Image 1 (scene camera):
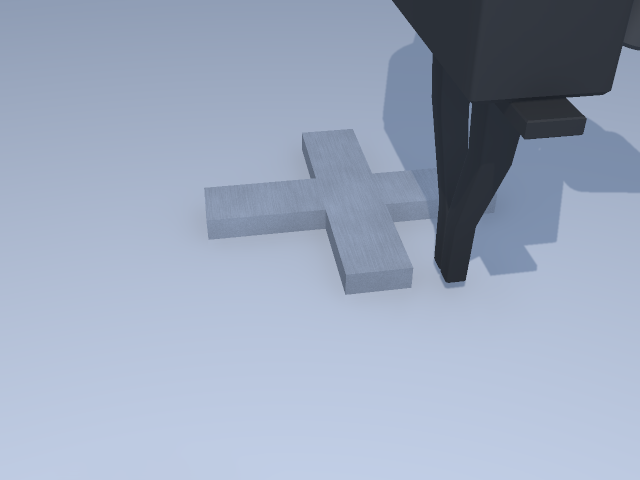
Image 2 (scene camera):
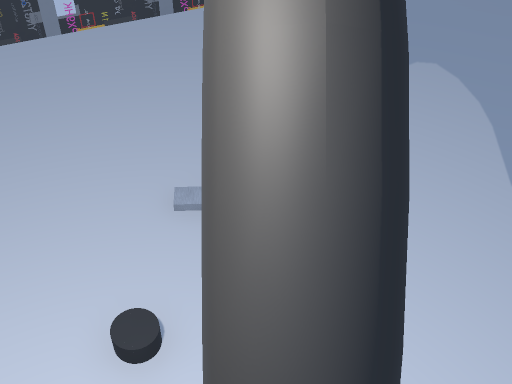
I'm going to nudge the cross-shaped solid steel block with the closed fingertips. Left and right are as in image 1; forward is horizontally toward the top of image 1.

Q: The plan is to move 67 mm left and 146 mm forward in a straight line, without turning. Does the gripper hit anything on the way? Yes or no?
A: Yes
